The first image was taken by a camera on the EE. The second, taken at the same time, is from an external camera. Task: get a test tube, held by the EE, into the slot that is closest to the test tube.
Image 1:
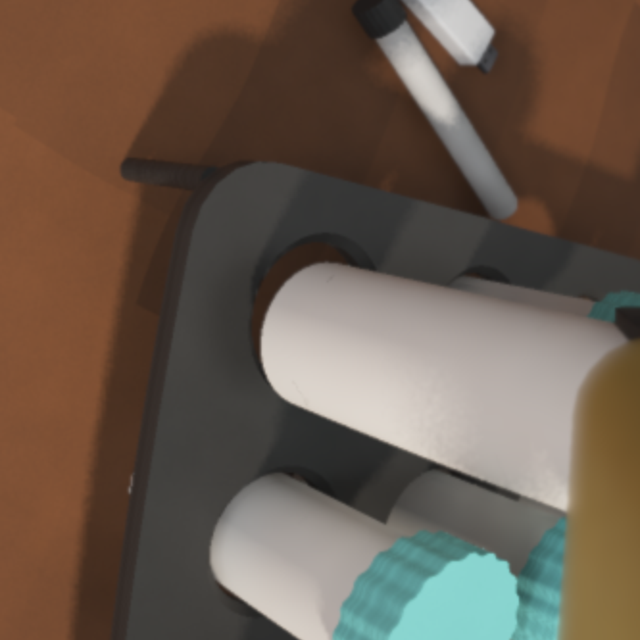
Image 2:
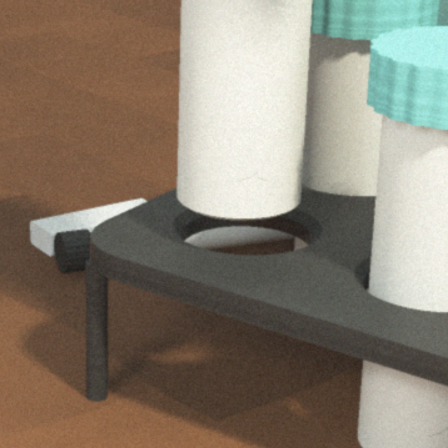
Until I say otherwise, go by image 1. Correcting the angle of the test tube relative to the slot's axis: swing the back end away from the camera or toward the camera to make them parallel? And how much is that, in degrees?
0°
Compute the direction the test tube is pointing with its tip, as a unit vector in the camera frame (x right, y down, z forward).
[-0.69, -0.12, 0.72]
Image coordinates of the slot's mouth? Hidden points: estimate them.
(319, 318)
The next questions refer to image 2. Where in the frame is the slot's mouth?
(247, 226)
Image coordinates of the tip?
(238, 200)
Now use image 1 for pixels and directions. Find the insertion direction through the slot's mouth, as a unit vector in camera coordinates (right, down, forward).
[-0.69, -0.12, 0.72]
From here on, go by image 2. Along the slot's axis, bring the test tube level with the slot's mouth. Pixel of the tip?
(237, 238)
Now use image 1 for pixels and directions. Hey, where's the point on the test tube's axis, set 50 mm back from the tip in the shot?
(536, 401)
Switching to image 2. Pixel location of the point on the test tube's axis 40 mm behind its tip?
(245, 17)
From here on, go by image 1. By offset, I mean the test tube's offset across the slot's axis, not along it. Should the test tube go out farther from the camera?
Yes
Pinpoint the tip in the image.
(318, 334)
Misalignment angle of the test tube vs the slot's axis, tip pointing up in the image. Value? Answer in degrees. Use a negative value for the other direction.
0
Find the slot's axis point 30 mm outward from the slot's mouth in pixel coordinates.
(430, 350)
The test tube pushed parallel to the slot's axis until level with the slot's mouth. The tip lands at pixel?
(289, 325)
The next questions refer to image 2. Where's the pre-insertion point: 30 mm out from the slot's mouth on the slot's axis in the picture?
(252, 96)
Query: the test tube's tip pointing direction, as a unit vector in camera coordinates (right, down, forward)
[0.00, 0.91, 0.41]
